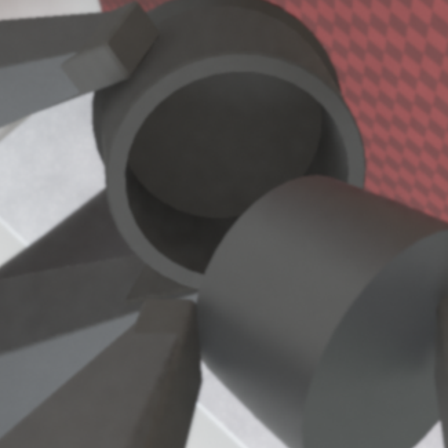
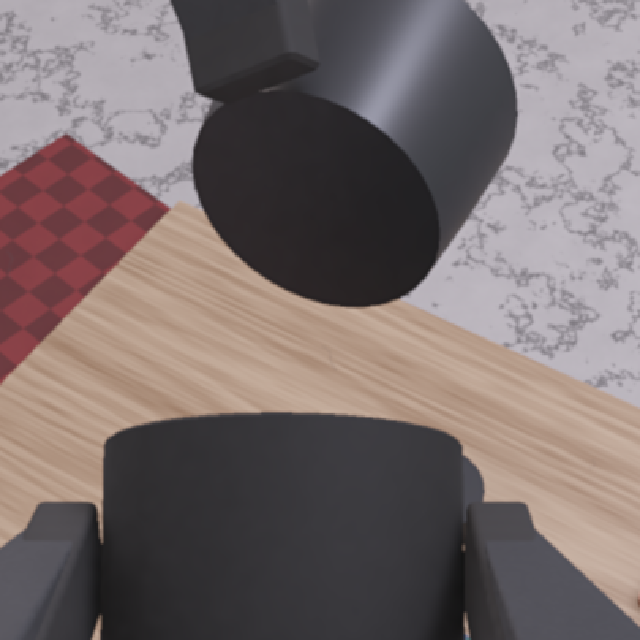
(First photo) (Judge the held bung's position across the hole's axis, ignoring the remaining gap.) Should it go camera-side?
Yes.
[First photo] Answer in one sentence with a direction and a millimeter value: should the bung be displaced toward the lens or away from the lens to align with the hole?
It should be displaced 3 mm toward the lens.
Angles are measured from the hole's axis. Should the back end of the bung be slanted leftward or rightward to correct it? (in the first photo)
It should be slanted leftward.
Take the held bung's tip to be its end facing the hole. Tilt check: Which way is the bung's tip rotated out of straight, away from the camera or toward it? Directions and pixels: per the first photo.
The tip is rotated 15° toward the camera.
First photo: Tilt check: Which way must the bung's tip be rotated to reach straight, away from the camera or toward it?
The tip must be rotated 15° away from the camera.
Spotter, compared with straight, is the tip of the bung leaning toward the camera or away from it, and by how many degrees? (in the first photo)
Toward the camera, 15°
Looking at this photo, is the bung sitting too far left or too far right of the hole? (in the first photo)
It's sitting too far right.
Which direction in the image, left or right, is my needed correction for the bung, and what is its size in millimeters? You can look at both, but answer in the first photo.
Left, 2 mm
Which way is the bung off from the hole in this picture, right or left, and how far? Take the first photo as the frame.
Right, 2 mm
